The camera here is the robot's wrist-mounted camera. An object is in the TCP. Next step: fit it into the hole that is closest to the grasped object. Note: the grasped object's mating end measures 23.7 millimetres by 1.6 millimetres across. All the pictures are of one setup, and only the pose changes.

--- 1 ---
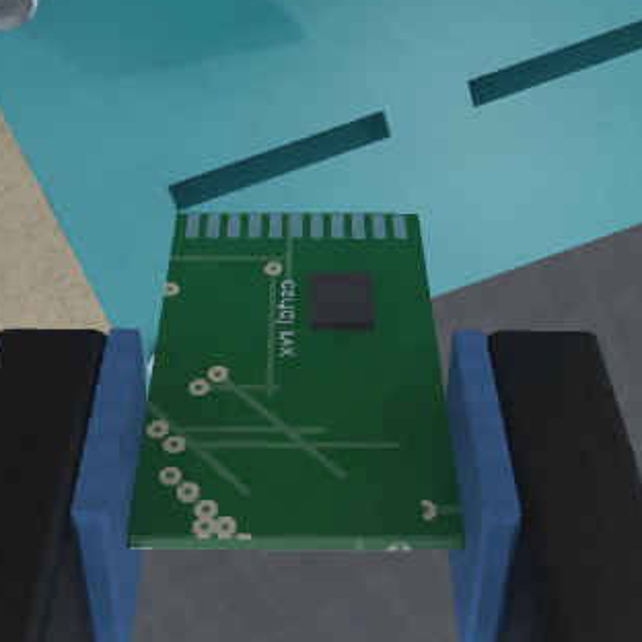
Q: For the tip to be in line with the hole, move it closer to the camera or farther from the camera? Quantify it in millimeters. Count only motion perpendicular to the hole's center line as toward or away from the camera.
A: farther, 3.7 mm

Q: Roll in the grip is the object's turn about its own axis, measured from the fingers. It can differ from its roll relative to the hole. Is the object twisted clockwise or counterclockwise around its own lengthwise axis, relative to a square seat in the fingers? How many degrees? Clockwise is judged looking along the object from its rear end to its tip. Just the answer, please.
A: 0.0°

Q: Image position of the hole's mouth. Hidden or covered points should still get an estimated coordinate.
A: (280, 161)

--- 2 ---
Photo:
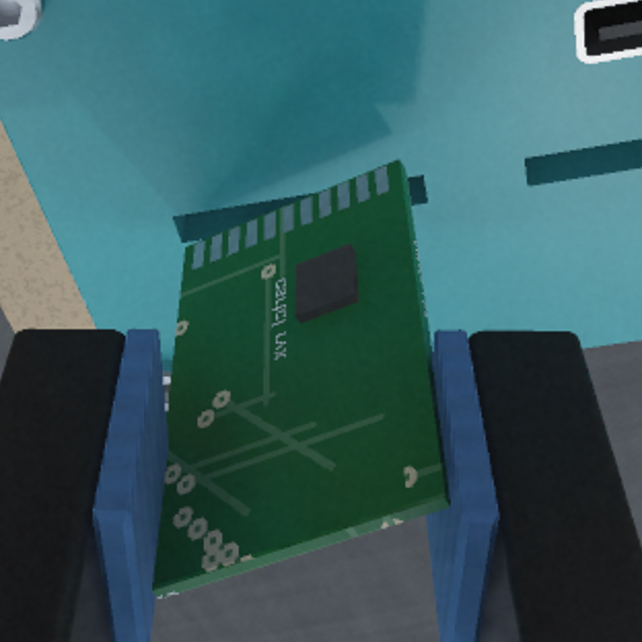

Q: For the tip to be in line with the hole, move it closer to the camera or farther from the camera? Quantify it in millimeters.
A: farther, 2.7 mm

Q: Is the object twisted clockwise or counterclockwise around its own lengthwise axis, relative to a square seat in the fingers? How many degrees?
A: counterclockwise, 28.4°

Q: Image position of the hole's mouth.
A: (299, 209)

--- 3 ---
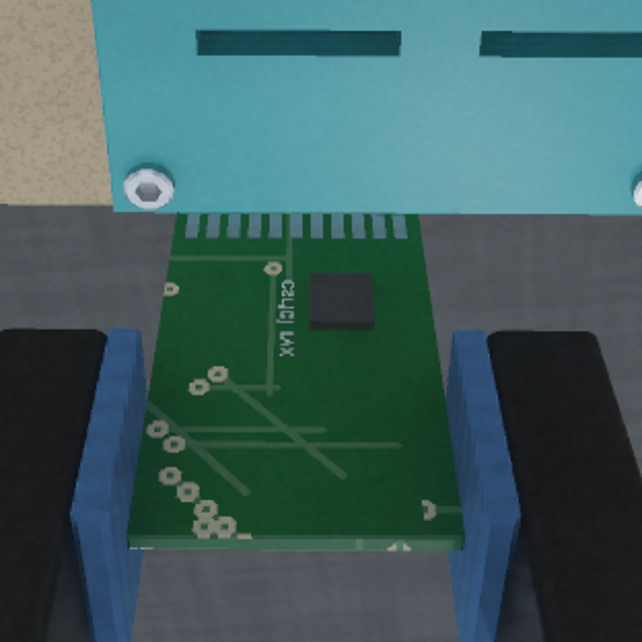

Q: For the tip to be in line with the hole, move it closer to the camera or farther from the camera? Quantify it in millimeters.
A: 0.0 mm

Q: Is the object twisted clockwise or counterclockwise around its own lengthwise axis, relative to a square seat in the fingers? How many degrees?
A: 0.0°

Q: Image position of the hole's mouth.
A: (298, 43)

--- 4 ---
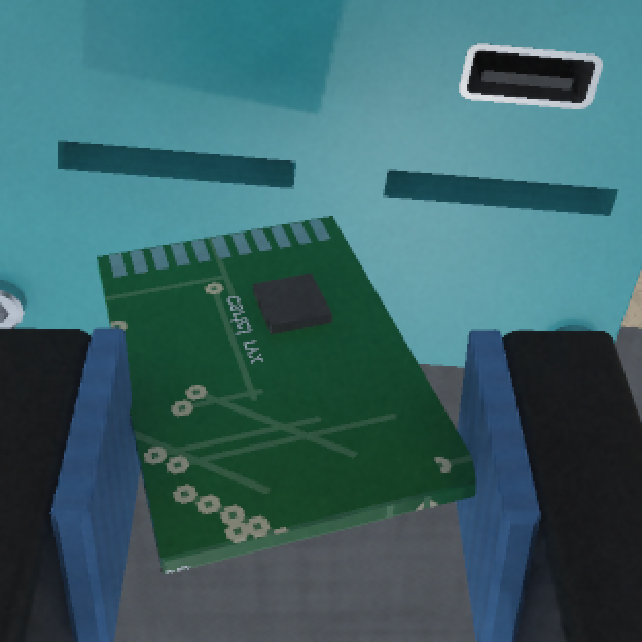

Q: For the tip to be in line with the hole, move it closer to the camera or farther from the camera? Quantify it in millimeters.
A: farther, 0.9 mm

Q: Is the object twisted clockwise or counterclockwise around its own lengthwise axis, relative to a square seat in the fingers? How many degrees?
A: counterclockwise, 0.8°

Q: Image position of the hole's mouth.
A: (177, 165)

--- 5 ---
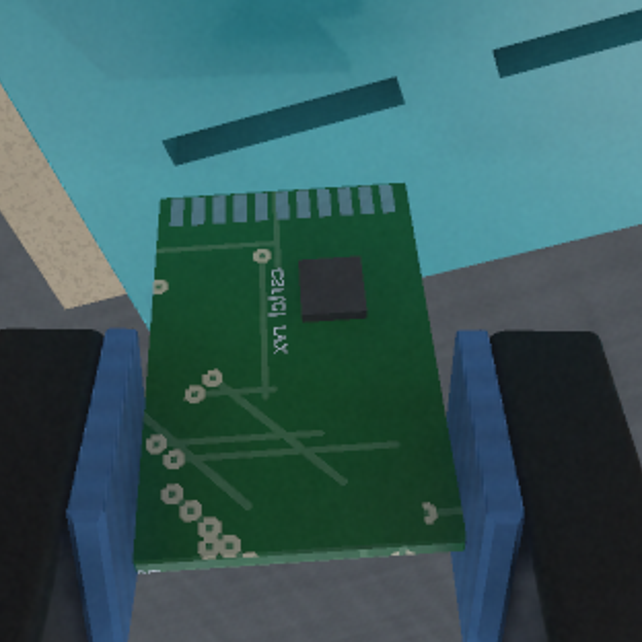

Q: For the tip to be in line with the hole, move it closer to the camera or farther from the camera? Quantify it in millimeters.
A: closer, 0.3 mm

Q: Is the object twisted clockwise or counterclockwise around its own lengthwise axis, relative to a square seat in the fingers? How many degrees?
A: counterclockwise, 2.8°

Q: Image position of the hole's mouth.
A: (282, 122)

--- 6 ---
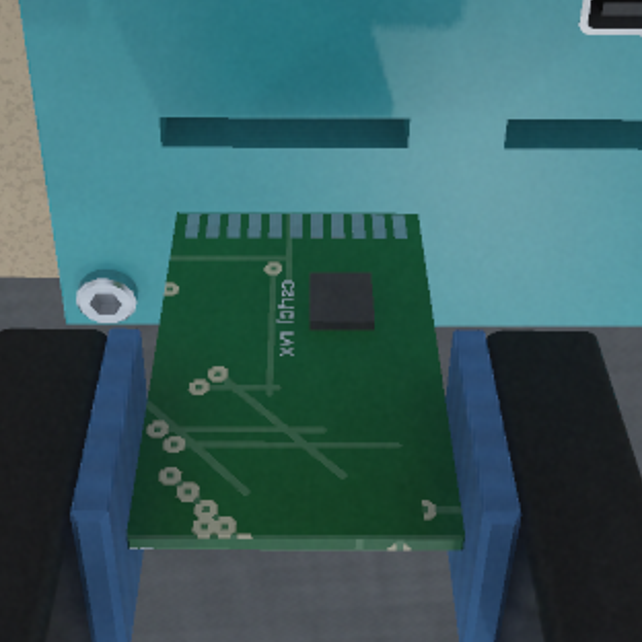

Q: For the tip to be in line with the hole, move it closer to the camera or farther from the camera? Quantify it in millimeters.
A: closer, 4.0 mm

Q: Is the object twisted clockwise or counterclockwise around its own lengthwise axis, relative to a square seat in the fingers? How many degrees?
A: 0.0°

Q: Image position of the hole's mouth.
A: (284, 133)

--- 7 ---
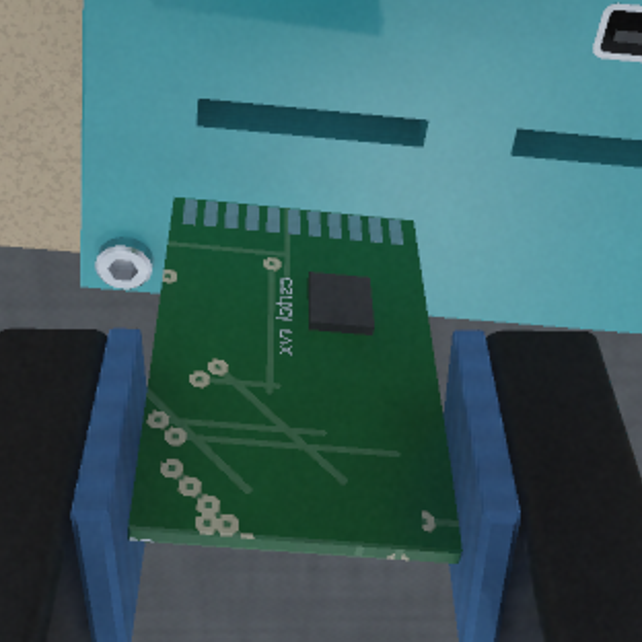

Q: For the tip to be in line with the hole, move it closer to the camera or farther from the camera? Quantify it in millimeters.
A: farther, 0.4 mm

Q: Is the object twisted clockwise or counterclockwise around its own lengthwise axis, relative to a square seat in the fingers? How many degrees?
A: clockwise, 7.5°

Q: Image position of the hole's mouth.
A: (312, 123)

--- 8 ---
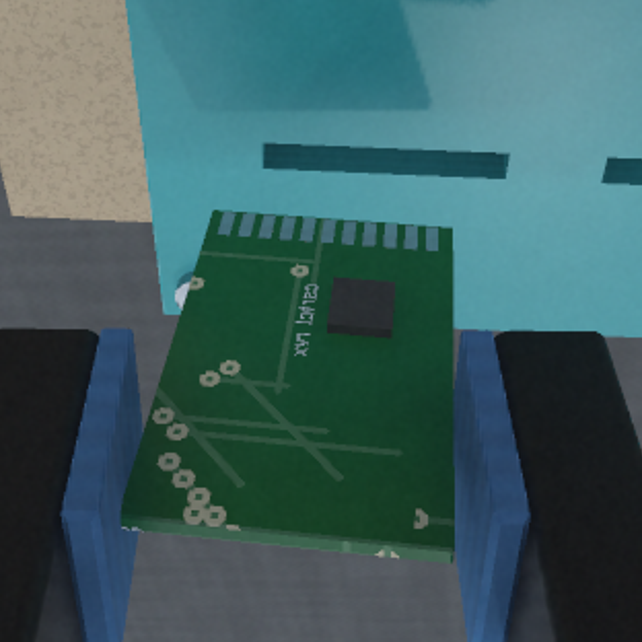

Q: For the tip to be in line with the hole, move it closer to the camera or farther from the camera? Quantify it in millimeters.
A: farther, 0.1 mm

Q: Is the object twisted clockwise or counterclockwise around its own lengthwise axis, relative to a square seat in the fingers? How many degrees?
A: counterclockwise, 0.2°

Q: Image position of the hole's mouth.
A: (384, 161)
